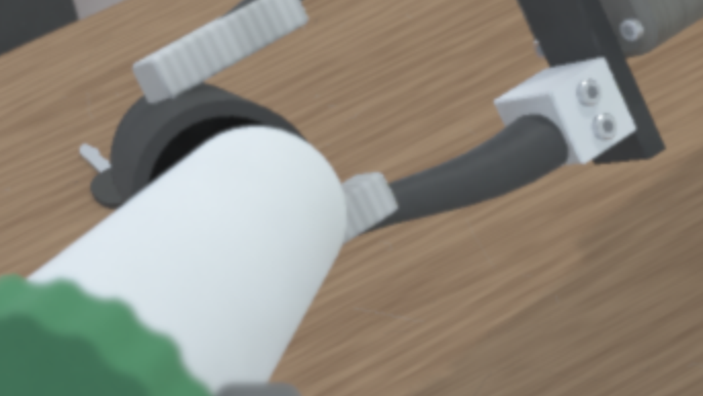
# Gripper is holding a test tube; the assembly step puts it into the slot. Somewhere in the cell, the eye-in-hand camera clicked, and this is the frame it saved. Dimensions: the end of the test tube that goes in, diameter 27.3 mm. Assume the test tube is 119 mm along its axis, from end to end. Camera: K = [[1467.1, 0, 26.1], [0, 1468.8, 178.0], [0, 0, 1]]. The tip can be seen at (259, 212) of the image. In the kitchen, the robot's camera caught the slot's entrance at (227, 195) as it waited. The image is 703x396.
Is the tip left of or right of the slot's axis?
Right

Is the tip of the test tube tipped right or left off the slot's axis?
Right

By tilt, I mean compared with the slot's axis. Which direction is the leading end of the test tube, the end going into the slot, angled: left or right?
right

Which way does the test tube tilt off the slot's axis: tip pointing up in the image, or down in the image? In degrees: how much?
Up, 4.0°

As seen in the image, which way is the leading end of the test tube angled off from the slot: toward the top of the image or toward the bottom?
top

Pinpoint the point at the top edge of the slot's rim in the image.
(228, 115)

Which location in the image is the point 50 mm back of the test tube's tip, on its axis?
(188, 294)

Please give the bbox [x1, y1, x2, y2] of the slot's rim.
[147, 115, 307, 274]

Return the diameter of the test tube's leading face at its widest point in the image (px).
158 px

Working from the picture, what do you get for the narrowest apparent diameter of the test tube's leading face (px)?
150 px

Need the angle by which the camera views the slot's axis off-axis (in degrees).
11.1°

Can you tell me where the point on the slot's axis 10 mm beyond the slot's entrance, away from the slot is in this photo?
(235, 203)

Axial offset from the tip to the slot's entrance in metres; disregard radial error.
Unclear when looking along the axis: probably 0.0220 to 0.0480 m. A look from the side would settle it.

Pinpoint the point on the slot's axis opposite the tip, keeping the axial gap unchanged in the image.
(250, 216)

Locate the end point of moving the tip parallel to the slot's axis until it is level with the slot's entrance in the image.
(235, 191)
